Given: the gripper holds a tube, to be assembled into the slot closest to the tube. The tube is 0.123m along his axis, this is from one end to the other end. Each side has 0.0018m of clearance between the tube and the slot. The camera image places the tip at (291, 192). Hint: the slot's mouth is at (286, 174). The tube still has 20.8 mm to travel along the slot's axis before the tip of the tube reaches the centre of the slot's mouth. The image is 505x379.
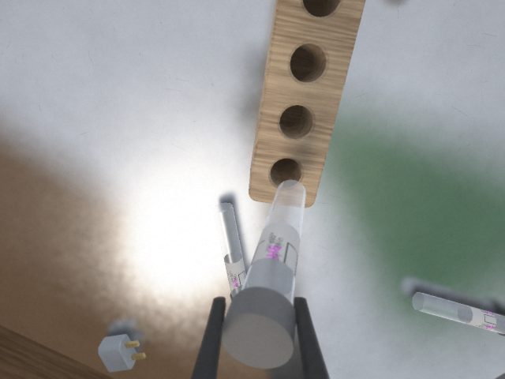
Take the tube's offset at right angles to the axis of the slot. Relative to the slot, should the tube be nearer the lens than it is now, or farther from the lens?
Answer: Nearer
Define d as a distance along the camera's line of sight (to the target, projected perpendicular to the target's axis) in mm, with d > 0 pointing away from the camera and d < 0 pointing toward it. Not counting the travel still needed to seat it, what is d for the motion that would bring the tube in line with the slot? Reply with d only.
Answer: -6.8
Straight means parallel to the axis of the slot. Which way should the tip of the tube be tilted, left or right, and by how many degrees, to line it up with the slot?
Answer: Left, 11.0 degrees
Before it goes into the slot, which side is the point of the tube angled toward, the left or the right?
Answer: It's angled toward the right.
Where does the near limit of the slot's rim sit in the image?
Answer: (282, 159)
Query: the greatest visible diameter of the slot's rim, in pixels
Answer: 32 px
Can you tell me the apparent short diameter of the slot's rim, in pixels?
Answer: 29 px
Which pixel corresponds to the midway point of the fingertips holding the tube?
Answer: (259, 302)
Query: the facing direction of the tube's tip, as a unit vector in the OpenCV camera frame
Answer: [0.21, -0.38, 0.90]
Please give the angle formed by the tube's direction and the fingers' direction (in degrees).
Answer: 11.3°
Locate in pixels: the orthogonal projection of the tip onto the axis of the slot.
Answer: (288, 184)
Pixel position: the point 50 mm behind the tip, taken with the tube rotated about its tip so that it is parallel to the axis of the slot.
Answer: (301, 228)
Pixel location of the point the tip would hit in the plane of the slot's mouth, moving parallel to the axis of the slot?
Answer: (288, 181)
